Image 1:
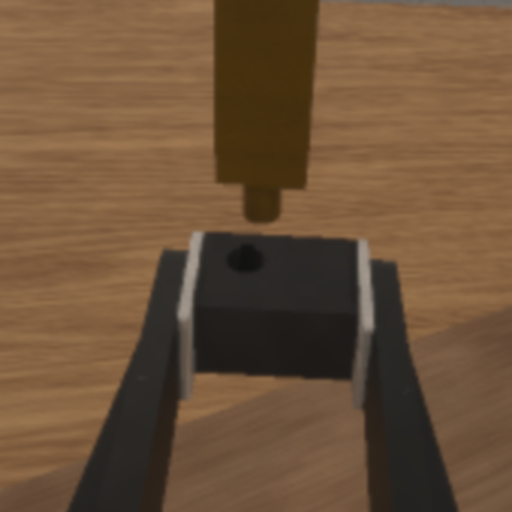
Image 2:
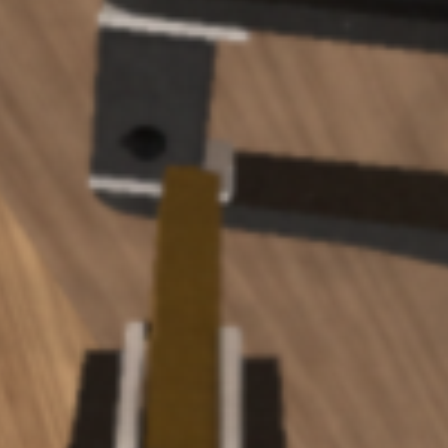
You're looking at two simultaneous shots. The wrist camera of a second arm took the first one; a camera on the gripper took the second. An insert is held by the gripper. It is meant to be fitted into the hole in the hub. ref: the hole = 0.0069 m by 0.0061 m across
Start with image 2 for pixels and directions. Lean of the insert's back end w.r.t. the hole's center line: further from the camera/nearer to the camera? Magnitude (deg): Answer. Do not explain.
0.0°

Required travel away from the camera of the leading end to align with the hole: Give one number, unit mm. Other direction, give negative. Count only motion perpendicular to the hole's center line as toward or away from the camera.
2.2

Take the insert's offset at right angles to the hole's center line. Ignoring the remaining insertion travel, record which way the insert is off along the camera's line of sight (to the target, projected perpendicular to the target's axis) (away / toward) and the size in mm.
Toward, 2.2 mm

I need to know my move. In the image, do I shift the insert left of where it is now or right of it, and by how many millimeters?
Left of it, 6.4 mm

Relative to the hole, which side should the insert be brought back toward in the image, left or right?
Left
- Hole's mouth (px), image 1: (245, 260)
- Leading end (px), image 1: (261, 213)
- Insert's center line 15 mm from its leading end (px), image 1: (264, 119)
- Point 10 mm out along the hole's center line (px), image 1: (246, 207)
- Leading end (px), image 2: (188, 180)
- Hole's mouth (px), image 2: (146, 143)
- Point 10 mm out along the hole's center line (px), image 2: (142, 177)
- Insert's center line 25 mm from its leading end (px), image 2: (184, 282)
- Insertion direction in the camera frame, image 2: [0.03, -0.58, 0.82]
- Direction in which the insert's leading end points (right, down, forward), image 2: [0.03, -0.58, 0.82]
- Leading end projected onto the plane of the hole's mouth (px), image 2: (190, 133)
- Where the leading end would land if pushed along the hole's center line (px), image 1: (258, 288)

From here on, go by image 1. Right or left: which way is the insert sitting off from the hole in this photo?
right

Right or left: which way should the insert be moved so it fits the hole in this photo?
left
